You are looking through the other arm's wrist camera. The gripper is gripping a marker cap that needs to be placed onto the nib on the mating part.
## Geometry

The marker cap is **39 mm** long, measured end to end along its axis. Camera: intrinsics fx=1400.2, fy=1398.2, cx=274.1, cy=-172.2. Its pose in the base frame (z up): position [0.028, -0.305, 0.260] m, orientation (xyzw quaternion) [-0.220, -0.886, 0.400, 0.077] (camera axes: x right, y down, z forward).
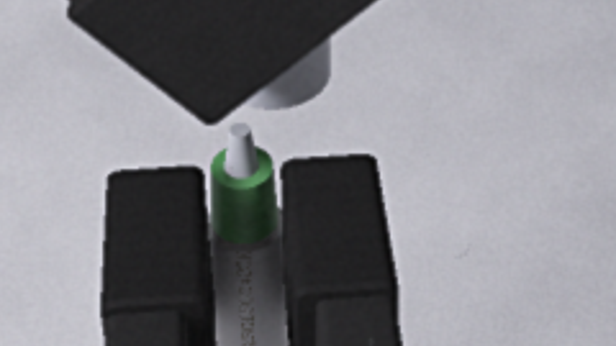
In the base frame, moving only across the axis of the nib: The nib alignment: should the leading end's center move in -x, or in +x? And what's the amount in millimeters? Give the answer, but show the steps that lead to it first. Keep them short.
Move right ≈ -3.7 mm, along [-0.91, 0.41, -0.02]
Move away from the camera ≈ 0.3 mm, along [-0.40, -0.89, -0.22]
x: -3.7 × -0.91 + 0.3 × -0.4 = 3.2 mm
Answer: 3.2 mm +x
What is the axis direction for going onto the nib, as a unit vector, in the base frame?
[0.10, 0.19, -0.98]
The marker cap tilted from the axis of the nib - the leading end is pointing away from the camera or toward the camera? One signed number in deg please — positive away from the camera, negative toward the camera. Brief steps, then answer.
If it were straight, the marker cap would be seen about 51° from end-on
It's seen about 51° from end-on
Its tail end leans 51 - 51 = 0°
Answer: 0
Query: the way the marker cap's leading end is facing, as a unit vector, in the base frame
[0.10, 0.19, -0.98]
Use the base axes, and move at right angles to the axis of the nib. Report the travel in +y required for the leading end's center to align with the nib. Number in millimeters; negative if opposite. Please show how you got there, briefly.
Move right ≈ -3.7 mm, along [-0.91, 0.41, -0.02]
Move away from the camera ≈ 0.3 mm, along [-0.40, -0.89, -0.22]
y: -3.7 × 0.41 + 0.3 × -0.89 = -1.8 mm
Answer: -1.8
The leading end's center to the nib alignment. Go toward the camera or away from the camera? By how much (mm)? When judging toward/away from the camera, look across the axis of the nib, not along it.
0.3 mm away
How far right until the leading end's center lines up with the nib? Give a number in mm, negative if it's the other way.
-3.7
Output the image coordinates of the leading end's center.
(273, 73)
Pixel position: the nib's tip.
(239, 129)
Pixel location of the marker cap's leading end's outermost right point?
(330, 70)
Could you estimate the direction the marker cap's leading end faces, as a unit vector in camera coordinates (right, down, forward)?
[0.03, 0.87, 0.49]
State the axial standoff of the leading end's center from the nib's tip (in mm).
7.3
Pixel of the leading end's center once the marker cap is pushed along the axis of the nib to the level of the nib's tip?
(276, 129)
